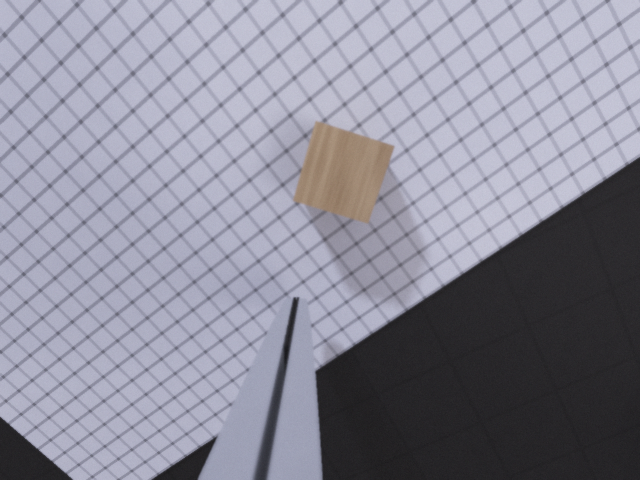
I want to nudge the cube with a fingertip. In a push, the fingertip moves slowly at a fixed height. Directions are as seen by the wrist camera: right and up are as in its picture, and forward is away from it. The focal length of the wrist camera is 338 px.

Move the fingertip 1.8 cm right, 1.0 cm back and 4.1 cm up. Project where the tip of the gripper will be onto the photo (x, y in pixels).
(348, 198)

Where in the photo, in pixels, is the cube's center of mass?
(340, 172)

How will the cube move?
It slides, and turns counterclockwise by about 20° (seen from above).
